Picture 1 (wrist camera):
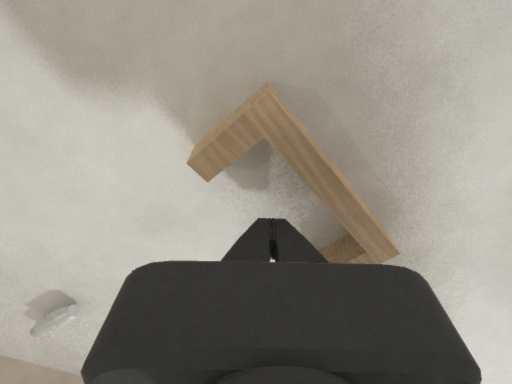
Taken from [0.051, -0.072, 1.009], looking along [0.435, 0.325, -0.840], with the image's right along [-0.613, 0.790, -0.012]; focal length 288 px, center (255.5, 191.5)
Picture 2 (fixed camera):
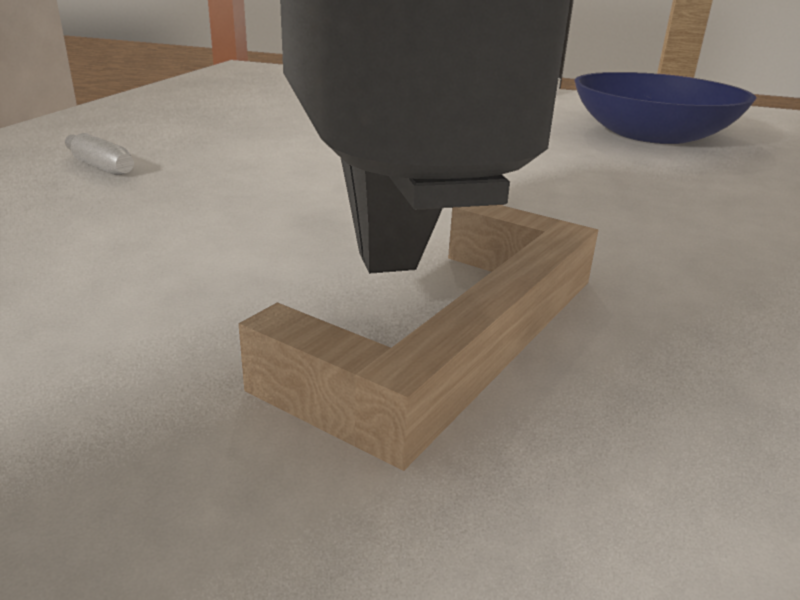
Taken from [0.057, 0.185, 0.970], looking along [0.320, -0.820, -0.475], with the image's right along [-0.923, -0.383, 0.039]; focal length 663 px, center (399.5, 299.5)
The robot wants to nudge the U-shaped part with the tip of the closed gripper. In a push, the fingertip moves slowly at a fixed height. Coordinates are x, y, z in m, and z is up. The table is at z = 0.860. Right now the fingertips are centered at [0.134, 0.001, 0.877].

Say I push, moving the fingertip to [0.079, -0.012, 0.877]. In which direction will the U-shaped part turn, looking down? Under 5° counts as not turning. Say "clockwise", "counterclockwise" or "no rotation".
clockwise

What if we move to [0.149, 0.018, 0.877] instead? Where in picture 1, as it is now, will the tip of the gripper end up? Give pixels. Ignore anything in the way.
[275, 255]

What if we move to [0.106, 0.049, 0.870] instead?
[357, 231]
